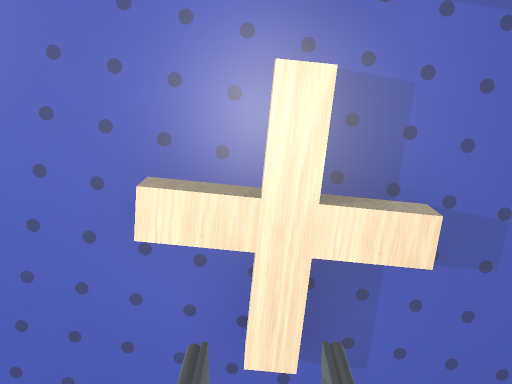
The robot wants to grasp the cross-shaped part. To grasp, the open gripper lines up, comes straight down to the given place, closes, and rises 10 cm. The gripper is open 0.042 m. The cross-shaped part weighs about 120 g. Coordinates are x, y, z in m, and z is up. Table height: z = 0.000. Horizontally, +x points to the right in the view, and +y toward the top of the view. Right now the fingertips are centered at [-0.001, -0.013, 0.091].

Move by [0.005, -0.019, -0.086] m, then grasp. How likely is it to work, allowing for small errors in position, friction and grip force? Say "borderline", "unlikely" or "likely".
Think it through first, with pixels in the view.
Open fingertips: [235, 307] and [310, 307]
Their height above the table: 0.005 m
Way in: clear.
The fingers overlap it by 0.019 m from their tips.
Width at the pads: 0.030 m
Once gripped, the pads press on it head-on.
Weight: about 120 g
Center of mass: [285, 221], 0.052 m horizontally from the middle of where it's gripped
The pads can hold that.
Answer: likely

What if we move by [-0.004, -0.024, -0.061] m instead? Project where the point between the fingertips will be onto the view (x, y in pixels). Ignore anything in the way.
[255, 338]

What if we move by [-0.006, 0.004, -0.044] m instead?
[251, 302]

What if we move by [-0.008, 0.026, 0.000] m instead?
[242, 303]

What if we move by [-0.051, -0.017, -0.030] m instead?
[149, 361]

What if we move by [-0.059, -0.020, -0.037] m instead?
[135, 357]
